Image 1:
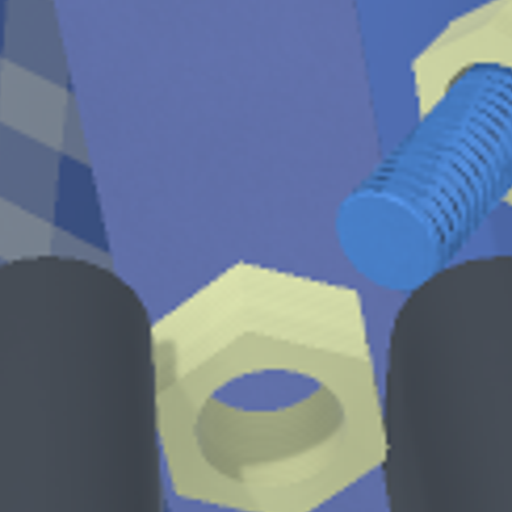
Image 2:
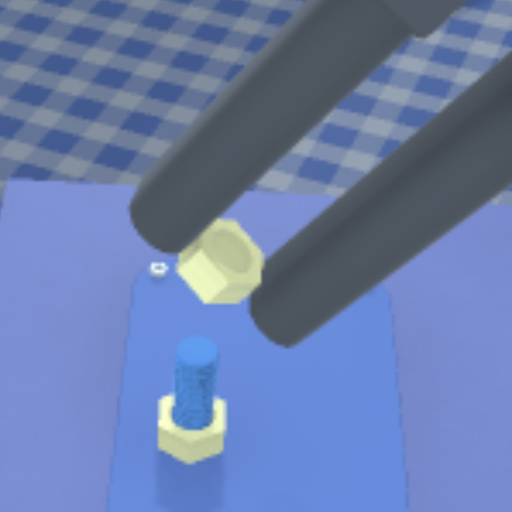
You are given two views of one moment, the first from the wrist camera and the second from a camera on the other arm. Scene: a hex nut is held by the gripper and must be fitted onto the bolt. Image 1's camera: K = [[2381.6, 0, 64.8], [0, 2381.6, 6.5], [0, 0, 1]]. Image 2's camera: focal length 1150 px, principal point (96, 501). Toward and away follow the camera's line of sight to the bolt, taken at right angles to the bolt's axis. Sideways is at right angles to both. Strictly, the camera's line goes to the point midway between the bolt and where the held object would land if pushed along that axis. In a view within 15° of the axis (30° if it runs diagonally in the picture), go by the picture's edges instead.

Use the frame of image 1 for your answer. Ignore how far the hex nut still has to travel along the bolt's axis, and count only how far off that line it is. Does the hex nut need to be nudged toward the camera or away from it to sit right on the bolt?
Away from it
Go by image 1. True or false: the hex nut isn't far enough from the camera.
True
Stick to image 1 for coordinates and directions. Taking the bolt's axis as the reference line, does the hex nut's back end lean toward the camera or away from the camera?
toward
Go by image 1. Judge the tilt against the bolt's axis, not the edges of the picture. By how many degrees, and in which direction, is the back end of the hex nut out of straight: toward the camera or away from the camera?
20°, toward the camera
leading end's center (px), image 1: (262, 355)
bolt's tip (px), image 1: (385, 243)
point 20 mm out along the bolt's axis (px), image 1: (230, 414)
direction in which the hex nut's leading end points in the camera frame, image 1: [0.00, -0.50, 0.86]
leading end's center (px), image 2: (207, 273)
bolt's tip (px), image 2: (197, 350)
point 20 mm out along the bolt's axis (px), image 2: (204, 266)
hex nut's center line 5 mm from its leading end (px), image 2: (225, 257)
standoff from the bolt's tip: 17 mm
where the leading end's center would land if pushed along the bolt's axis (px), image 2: (201, 342)
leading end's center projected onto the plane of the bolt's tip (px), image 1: (389, 216)
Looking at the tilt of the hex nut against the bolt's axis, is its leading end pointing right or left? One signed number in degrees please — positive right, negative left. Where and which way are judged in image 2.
-34
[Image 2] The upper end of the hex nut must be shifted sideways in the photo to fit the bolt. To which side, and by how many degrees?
Left, 34°
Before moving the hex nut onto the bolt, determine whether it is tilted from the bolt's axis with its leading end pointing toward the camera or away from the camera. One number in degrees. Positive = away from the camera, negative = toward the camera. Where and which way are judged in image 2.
6
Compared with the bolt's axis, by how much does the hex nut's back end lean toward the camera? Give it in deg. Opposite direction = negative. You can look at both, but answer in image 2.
6
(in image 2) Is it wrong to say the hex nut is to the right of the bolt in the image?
No
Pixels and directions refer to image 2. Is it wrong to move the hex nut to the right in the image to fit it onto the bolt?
Yes
